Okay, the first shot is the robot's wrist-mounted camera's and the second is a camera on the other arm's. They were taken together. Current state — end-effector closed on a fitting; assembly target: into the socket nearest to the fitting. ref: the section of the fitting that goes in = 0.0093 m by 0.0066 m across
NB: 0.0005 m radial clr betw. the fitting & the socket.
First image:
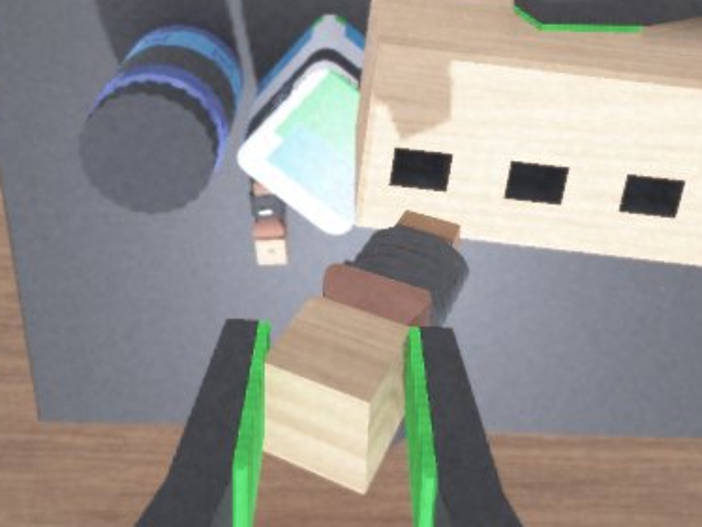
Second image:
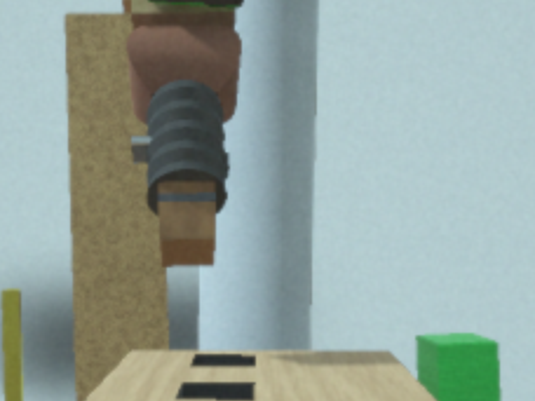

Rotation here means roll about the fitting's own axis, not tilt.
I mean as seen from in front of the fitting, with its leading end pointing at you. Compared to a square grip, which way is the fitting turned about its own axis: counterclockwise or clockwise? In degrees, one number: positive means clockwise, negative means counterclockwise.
0
